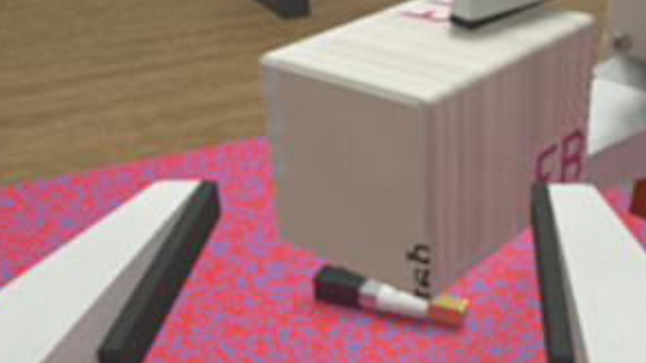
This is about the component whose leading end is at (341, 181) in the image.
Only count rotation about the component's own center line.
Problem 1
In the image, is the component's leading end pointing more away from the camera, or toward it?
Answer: Toward
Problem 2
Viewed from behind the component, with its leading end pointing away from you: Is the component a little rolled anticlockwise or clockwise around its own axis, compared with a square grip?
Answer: Clockwise
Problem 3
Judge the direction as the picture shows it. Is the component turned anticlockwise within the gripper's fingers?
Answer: Yes
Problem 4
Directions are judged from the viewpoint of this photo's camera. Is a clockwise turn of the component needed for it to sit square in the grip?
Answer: Yes
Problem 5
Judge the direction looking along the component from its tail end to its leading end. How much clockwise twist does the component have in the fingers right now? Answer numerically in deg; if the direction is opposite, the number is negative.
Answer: 5
